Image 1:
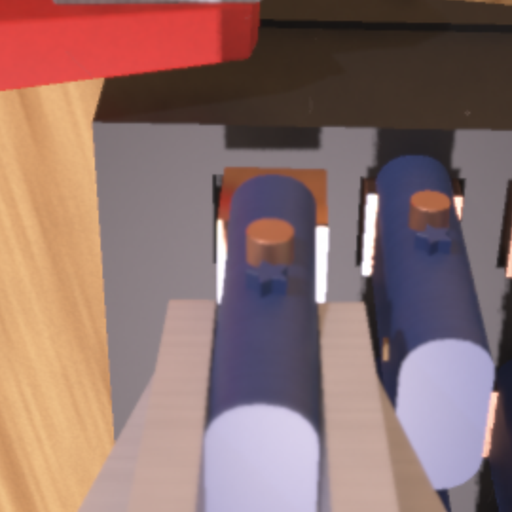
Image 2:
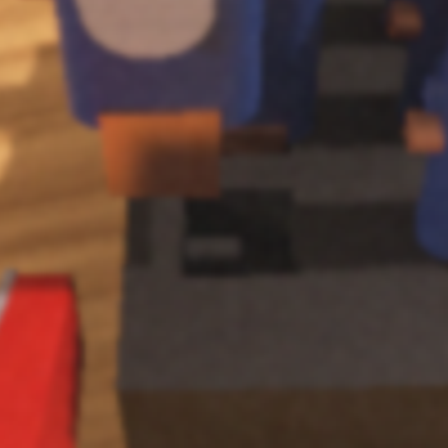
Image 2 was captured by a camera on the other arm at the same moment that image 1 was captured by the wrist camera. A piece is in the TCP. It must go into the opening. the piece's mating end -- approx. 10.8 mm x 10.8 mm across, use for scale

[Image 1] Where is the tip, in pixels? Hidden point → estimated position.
[274, 209]
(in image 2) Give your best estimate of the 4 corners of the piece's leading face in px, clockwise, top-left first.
[119, 121], [217, 121], [217, 197], [112, 198]
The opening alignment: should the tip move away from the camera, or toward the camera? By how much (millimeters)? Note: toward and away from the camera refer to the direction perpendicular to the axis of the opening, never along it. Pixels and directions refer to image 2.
1.3 mm toward
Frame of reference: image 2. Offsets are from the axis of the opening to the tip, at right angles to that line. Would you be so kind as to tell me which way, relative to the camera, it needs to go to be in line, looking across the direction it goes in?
Toward the camera
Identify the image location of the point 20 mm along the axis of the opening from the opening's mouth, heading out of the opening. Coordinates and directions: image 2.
[241, 96]
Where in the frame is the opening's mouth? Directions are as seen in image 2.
[239, 230]
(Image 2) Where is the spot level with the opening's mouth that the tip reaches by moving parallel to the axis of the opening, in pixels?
[170, 223]
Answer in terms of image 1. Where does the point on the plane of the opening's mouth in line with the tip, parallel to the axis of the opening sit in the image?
[275, 165]
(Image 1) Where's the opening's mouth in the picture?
[264, 220]
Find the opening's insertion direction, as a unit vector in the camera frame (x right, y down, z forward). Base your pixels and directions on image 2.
[-0.05, 0.65, 0.76]
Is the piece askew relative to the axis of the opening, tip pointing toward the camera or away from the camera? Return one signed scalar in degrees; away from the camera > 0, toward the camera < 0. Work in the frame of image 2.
1
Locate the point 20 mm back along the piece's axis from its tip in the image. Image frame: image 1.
[269, 314]
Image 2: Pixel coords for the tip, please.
[166, 158]
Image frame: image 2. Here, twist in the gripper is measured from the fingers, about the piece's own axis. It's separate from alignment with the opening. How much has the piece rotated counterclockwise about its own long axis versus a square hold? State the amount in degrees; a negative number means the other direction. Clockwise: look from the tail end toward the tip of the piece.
0
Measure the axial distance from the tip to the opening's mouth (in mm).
10.3
